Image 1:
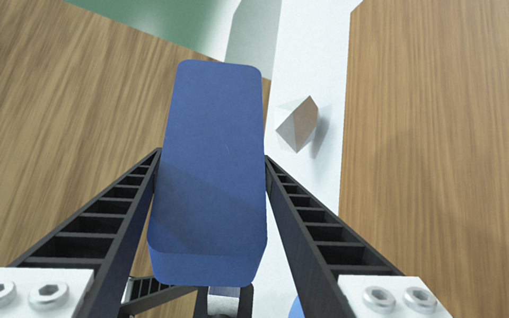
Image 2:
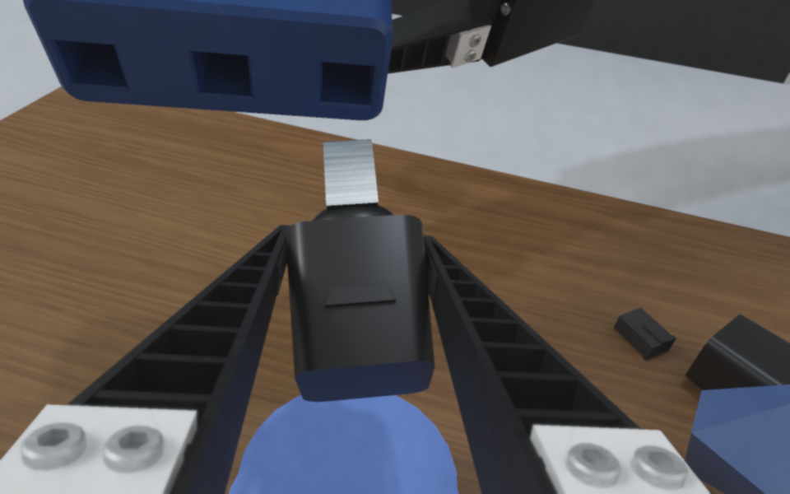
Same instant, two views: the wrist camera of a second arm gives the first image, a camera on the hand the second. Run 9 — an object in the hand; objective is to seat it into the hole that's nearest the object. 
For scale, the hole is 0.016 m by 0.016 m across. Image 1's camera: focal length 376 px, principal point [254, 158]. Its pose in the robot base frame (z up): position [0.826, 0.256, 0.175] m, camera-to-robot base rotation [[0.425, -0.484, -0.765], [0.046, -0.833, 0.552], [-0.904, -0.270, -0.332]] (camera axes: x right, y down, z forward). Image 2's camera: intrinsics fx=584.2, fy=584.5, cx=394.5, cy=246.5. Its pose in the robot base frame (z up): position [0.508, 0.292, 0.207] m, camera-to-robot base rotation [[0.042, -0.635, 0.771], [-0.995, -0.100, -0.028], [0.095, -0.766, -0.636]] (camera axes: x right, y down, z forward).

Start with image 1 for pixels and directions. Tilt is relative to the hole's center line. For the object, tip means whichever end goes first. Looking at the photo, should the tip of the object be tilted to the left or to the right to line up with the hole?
To the right.
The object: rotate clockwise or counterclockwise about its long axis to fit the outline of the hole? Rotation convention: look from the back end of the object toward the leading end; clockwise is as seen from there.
clockwise
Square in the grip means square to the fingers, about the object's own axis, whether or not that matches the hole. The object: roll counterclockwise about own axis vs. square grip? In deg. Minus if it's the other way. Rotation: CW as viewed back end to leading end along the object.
5
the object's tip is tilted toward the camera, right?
no
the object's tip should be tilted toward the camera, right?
yes
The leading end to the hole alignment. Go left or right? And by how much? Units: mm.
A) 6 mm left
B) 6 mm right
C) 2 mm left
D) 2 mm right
A
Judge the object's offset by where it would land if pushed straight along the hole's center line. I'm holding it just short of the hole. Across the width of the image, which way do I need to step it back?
To the left.
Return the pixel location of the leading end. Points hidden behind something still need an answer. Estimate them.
[225, 282]
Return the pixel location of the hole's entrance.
[215, 258]
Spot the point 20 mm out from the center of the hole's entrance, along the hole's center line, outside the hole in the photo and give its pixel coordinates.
[212, 276]
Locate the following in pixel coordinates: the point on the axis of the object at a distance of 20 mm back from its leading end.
[224, 300]
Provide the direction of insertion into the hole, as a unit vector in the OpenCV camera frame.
[0.14, -0.62, -0.77]
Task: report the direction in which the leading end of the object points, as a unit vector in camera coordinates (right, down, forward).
[0.09, -0.68, -0.72]
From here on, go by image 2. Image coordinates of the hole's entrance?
[346, 86]
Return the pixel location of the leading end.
[348, 154]
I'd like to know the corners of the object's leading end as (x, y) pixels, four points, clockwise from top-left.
[324, 141], [370, 139], [370, 167], [327, 169]
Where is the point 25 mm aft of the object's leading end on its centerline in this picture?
[353, 225]
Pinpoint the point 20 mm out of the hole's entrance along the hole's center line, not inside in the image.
[345, 133]
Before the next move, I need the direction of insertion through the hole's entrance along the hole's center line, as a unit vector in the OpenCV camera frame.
[-0.03, -0.84, 0.54]
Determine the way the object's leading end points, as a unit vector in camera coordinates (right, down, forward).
[-0.10, -0.87, 0.48]
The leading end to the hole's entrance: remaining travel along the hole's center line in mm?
23 mm
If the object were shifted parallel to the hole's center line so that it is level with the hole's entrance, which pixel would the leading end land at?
[349, 100]
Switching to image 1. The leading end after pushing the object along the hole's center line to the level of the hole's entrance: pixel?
[229, 261]
